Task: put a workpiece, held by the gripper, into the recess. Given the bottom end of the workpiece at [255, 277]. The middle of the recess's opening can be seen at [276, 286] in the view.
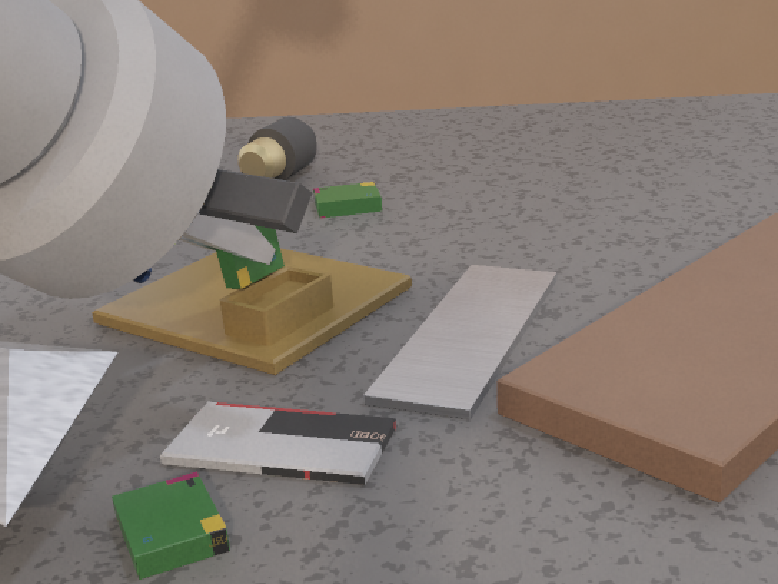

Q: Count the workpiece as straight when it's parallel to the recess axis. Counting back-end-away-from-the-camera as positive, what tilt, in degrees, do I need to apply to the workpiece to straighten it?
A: -7 degrees
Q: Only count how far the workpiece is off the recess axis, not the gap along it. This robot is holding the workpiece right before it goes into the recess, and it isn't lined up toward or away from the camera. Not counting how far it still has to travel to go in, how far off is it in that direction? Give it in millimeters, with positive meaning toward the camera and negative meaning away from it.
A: -4.5 mm
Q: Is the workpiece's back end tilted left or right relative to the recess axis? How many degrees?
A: 7° left
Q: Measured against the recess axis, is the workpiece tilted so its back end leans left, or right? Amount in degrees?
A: 7° left
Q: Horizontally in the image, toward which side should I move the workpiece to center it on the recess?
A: The right.
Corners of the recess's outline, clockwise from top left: [230, 298], [288, 267], [320, 274], [263, 307]
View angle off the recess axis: 67°
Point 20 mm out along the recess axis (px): [267, 217]
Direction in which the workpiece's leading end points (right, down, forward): [0.18, 0.92, 0.36]
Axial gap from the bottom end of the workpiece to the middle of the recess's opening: 1.5 mm
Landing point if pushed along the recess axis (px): [256, 282]
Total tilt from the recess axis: 9°
